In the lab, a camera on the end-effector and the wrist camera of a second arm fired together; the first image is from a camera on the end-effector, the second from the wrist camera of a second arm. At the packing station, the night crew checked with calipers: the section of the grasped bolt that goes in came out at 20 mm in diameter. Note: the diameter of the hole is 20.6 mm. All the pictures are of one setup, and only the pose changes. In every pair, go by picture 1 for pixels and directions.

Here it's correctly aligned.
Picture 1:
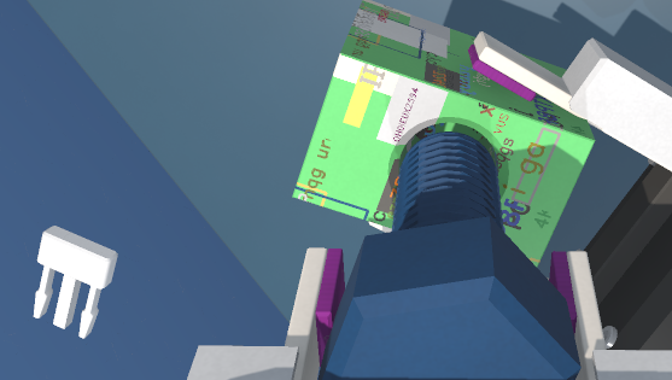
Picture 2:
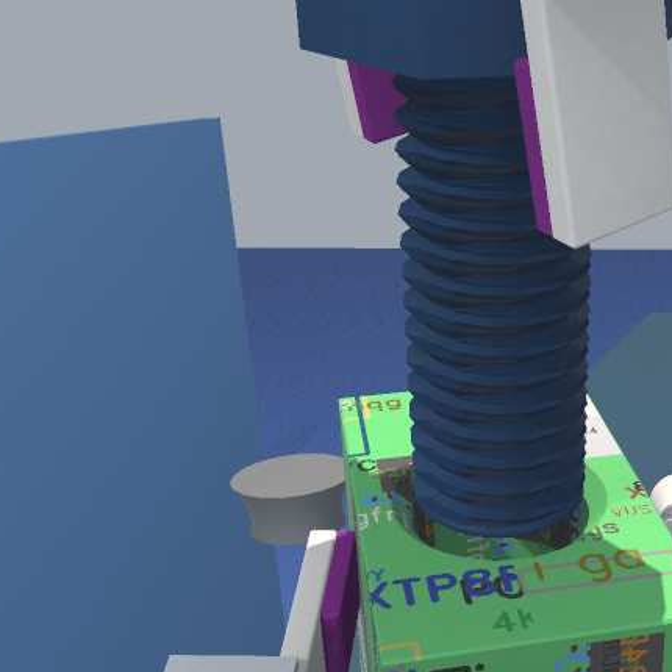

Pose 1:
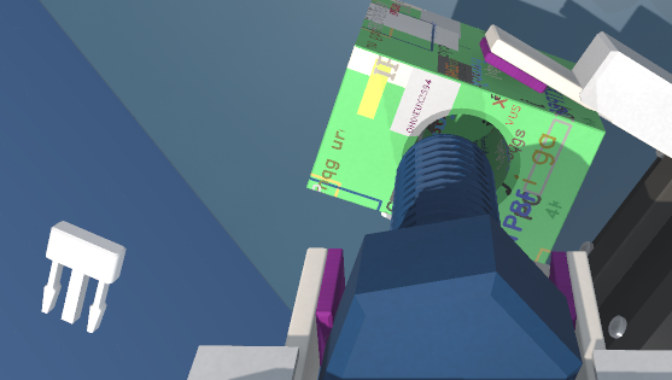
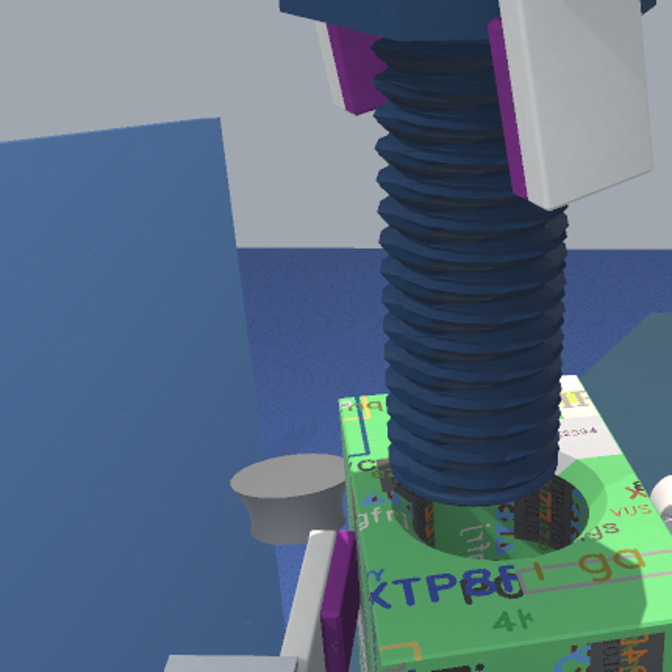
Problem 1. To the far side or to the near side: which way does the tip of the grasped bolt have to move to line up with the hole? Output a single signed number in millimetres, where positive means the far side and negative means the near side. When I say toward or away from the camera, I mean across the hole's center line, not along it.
-1.4
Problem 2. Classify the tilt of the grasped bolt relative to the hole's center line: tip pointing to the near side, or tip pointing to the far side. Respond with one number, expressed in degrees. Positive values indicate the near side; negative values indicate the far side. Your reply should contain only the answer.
-0.8
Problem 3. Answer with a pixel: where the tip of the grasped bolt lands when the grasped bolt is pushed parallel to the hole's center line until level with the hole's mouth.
(444, 170)

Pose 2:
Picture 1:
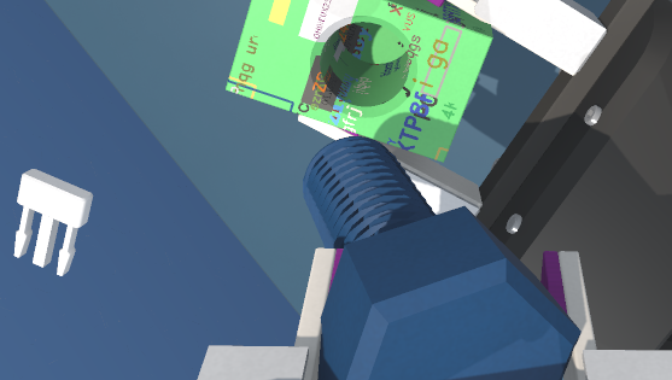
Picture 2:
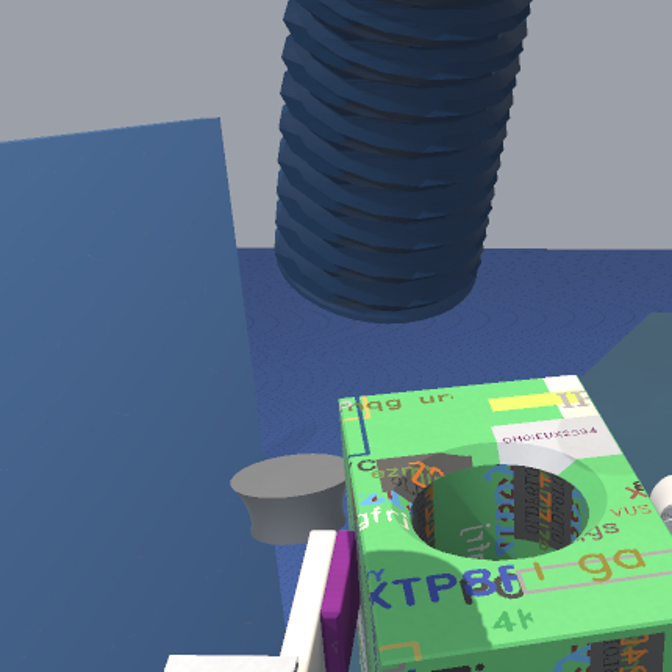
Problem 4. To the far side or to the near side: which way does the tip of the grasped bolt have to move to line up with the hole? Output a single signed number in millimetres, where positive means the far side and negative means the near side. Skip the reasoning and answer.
-12.8
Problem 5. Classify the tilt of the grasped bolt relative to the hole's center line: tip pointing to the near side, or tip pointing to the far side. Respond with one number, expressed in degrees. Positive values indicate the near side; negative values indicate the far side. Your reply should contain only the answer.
-6.3
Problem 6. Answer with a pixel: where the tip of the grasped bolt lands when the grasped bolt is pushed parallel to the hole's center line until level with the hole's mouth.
(366, 122)

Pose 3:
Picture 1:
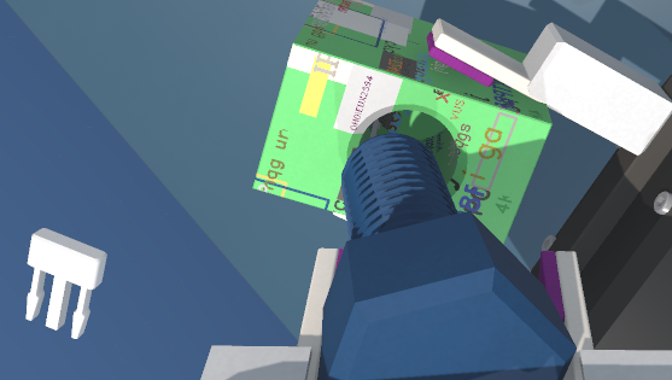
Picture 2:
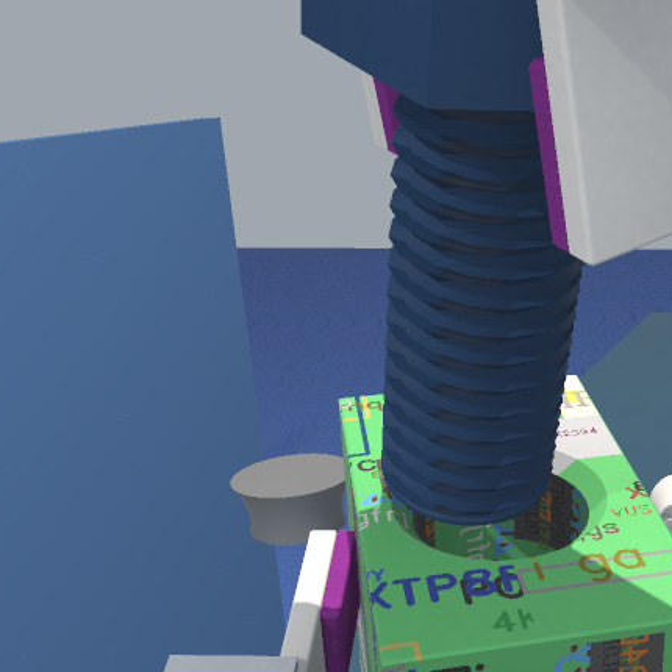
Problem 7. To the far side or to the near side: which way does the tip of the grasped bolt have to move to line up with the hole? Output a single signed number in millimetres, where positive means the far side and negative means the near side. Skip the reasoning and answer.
-2.9
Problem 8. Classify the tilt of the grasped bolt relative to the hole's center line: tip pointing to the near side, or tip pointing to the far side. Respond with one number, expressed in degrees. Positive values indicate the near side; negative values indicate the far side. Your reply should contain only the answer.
-2.2
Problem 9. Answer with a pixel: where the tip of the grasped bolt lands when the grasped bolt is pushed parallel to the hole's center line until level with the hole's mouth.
(390, 171)
